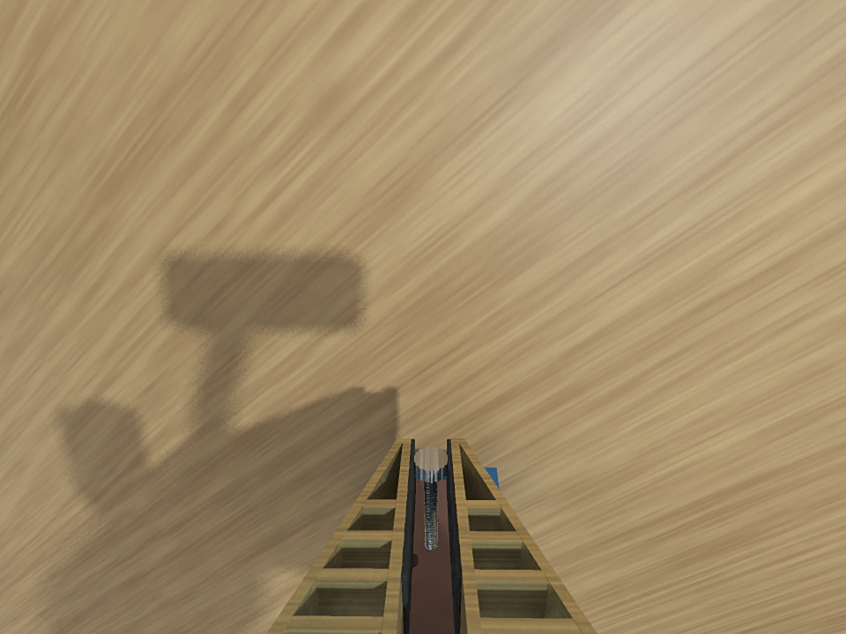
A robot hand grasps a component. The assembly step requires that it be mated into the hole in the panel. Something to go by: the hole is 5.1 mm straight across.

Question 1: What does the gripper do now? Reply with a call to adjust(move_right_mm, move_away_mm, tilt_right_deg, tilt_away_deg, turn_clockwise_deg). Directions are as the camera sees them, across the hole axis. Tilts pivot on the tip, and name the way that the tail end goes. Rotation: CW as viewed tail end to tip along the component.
adjust(-6.6, 5.2, -2, 0, 0)
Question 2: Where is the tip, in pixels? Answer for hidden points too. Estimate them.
x=431, y=544
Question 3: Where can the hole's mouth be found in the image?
x=411, y=560
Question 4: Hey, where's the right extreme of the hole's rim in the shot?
x=419, y=559
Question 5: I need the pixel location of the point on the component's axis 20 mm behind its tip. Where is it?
x=431, y=492
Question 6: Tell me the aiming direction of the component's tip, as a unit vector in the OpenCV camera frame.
[0.01, 0.94, 0.33]
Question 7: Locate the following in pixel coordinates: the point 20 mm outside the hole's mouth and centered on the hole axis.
x=407, y=512
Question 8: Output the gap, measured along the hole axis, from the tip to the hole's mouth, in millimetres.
12.2
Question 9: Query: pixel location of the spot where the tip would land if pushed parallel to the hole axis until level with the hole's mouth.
x=433, y=574
